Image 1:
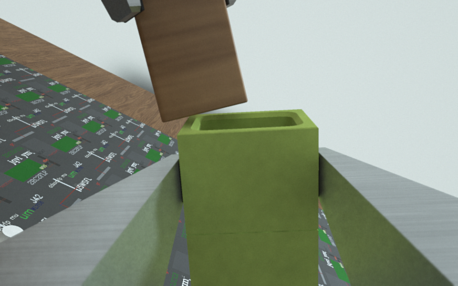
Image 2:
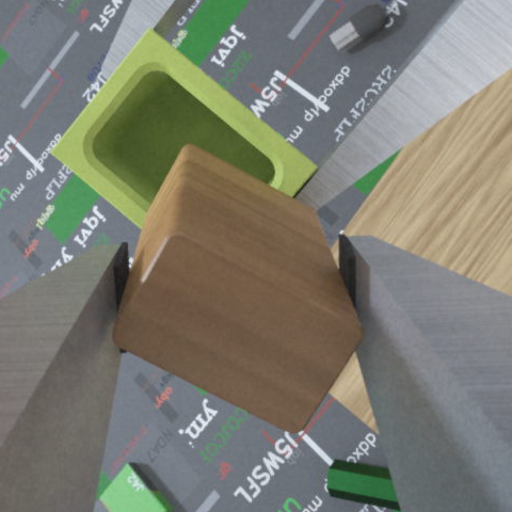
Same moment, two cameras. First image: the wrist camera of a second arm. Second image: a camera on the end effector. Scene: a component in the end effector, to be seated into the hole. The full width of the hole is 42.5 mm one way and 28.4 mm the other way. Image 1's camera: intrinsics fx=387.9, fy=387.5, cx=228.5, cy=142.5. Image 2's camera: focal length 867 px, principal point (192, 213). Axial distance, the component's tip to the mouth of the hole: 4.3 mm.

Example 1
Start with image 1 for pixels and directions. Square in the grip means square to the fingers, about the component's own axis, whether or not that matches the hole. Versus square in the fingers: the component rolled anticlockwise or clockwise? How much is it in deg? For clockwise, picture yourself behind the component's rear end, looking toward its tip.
Clockwise, 31°
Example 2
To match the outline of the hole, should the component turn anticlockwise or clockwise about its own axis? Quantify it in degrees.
Clockwise, 10°
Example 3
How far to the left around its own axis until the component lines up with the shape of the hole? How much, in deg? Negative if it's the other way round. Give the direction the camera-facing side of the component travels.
+10
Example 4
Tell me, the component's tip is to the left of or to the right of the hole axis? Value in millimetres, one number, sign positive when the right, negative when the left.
-18.3
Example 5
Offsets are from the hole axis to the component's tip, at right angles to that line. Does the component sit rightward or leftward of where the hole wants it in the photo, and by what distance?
Leftward, 18.3 mm
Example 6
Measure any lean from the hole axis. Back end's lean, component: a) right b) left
b
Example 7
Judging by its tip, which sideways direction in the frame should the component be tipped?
Left
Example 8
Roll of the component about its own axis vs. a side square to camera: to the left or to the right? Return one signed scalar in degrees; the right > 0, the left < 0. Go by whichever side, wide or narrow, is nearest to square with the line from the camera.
+4
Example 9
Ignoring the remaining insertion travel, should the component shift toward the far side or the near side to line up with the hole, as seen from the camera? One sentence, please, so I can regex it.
It should shift toward the near side.
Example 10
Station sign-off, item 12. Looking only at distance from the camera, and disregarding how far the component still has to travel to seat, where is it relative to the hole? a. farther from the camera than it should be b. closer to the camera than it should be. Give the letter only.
a
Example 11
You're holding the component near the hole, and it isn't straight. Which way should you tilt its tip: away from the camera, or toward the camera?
away
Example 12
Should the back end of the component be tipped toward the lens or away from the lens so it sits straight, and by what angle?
Toward the lens, 7°
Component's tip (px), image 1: (204, 111)
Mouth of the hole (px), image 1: (246, 120)
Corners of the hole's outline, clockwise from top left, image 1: (201, 116), (291, 111), (300, 124), (194, 129)
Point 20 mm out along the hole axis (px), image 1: (244, 73)
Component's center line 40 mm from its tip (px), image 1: (181, 20)
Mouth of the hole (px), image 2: (181, 159)
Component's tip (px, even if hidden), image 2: (230, 215)
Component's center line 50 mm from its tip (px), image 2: (234, 287)
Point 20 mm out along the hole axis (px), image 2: (172, 161)
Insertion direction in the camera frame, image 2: [0.10, -0.08, 0.99]
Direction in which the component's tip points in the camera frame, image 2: [0.03, -0.27, 0.96]
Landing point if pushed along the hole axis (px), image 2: (231, 214)
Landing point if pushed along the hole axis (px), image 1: (204, 121)
